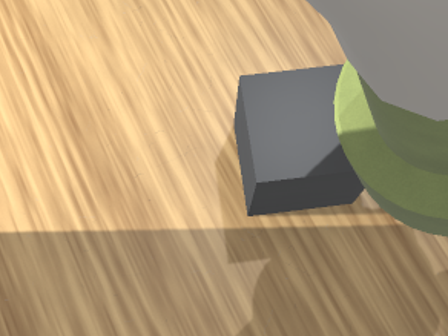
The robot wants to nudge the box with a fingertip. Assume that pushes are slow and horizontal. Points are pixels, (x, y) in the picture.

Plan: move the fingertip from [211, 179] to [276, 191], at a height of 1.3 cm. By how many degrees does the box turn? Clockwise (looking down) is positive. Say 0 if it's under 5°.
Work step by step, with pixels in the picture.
In the picture, it goes mostly right.
The center of mass is at [299, 143]. Projected to the push's height, it's at [294, 156].
The push's line passes below the center of mass.
Pushing right, below the center of mass, turns it counterclockwise.
Answer: -17
